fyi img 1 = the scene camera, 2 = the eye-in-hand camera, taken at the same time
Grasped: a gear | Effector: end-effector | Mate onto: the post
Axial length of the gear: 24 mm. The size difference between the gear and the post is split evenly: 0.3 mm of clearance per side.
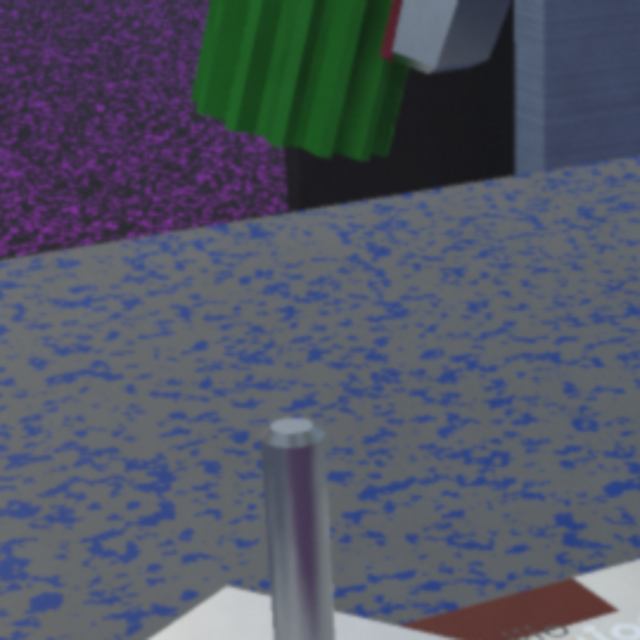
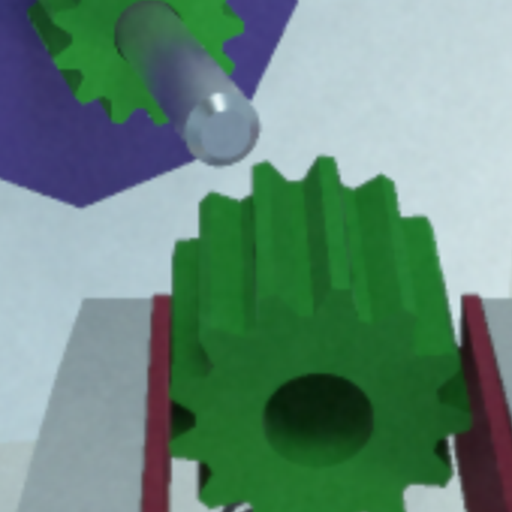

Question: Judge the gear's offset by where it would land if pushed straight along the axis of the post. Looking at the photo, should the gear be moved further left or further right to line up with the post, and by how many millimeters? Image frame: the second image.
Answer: Further right, 2 mm
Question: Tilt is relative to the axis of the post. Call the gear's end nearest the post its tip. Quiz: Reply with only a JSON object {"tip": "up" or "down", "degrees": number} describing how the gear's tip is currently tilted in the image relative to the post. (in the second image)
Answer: {"tip": "up", "degrees": 7.2}
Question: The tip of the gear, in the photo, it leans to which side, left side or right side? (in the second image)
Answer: right
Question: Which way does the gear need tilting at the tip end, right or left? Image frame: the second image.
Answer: Left
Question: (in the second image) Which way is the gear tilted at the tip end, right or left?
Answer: Right
